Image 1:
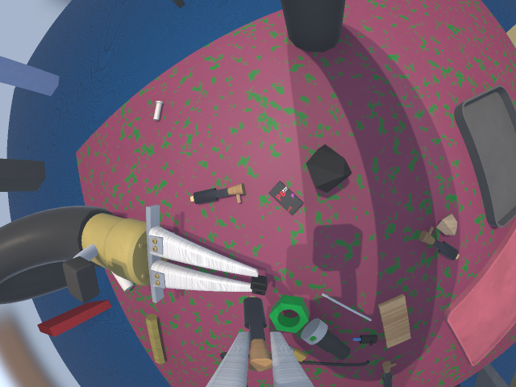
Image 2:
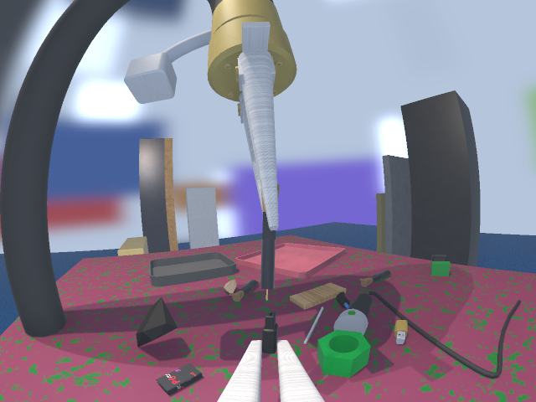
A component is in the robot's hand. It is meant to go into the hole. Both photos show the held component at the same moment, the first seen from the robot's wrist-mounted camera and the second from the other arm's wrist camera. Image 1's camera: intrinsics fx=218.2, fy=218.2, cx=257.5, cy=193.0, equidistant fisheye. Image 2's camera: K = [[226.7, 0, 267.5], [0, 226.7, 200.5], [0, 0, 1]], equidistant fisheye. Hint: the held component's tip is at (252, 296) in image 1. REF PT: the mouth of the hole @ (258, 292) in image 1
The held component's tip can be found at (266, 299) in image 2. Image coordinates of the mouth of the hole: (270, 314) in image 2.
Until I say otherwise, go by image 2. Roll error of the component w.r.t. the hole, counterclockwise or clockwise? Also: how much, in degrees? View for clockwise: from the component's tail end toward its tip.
Hard to tell from this view: somewhere between 4.0° clockwise and 28.0° counterclockwise. A closer look or another angle would help.
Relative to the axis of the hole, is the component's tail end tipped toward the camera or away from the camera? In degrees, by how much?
Away, 5.3°
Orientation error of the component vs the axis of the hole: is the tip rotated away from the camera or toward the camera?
Toward
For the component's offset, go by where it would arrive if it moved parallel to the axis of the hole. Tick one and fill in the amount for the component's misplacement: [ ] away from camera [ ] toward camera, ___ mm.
Toward camera, 5.2 mm
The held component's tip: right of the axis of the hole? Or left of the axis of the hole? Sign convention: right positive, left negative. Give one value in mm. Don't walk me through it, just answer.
-2.5
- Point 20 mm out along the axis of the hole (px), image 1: (258, 306)
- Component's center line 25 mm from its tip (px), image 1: (254, 316)
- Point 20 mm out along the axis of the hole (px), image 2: (271, 281)
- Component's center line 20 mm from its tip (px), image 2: (267, 265)
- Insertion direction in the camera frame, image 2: [-0.02, 0.98, -0.22]
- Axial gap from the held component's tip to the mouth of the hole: 10.0 mm
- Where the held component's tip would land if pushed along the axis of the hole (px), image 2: (266, 316)
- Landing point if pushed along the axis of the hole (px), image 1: (252, 289)
